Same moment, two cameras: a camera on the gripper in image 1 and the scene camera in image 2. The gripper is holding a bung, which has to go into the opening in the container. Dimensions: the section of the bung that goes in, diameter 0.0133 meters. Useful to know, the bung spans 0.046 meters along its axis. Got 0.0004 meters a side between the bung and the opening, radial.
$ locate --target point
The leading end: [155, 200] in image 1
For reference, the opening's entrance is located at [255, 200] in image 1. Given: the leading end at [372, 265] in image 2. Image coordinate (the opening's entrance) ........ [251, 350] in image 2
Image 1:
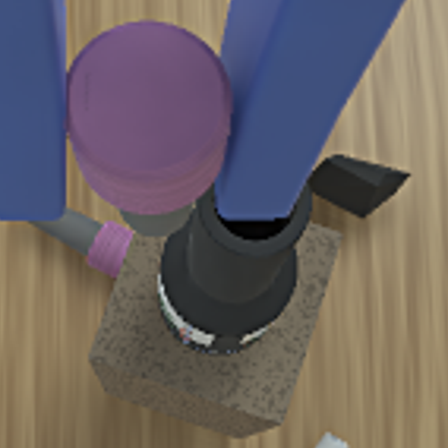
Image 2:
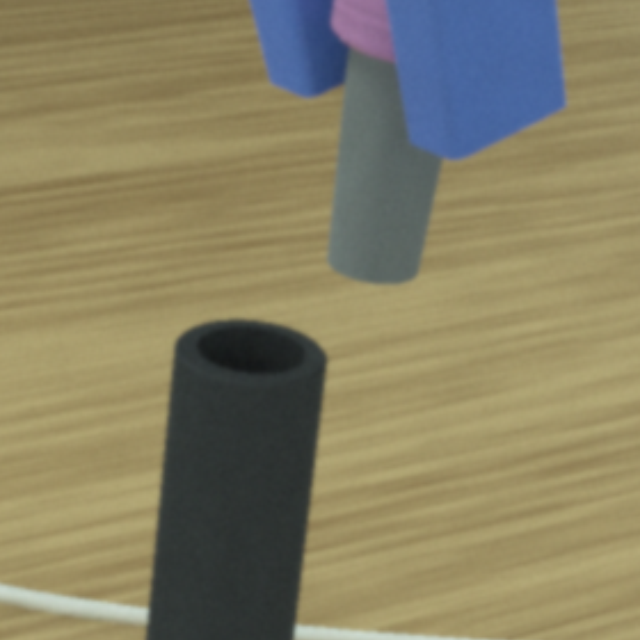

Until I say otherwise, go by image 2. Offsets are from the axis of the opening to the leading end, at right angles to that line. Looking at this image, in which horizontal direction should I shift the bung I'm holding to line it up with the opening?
To the left.
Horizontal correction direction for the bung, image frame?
left
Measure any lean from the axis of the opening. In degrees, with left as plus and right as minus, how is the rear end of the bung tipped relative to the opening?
-1.7°
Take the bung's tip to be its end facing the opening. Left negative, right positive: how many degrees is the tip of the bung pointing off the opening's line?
-1.7°
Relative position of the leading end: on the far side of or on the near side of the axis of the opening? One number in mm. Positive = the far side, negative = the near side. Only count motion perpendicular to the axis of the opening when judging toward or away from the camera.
-10.8
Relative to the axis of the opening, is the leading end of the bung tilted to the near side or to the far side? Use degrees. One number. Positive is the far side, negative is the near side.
0.8
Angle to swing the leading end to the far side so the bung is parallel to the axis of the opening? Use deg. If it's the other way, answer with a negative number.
-0.8
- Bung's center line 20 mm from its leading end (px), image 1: [152, 163]
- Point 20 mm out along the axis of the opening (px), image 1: [268, 165]
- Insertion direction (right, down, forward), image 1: [0.09, 0.33, 0.94]
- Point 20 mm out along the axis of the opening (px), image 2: [267, 205]
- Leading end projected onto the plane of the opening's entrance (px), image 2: [356, 398]
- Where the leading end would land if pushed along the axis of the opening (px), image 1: [155, 228]
